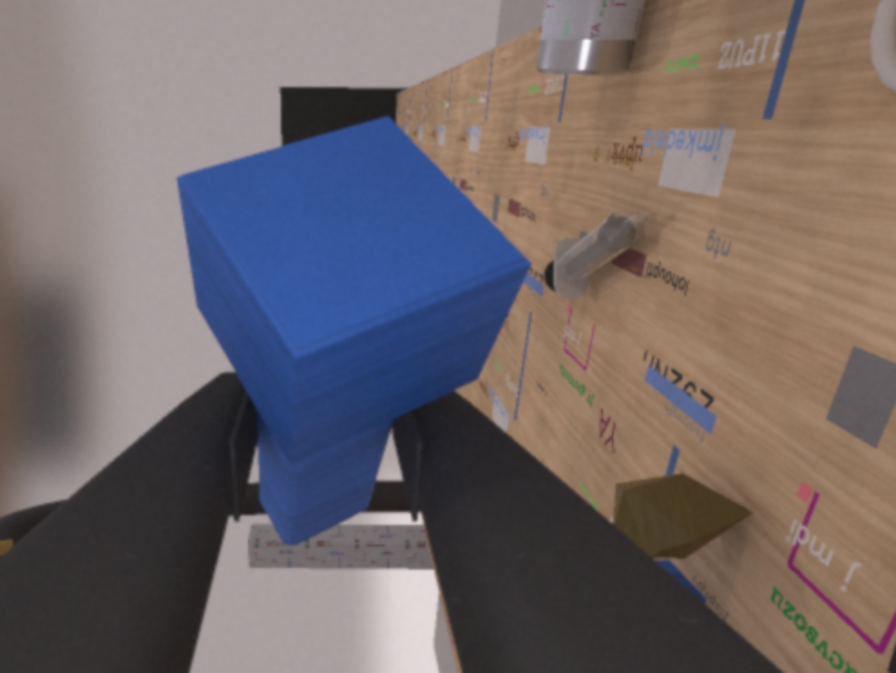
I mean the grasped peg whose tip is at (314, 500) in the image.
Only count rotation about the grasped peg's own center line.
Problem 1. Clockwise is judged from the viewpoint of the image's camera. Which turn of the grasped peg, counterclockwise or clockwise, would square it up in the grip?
Clockwise
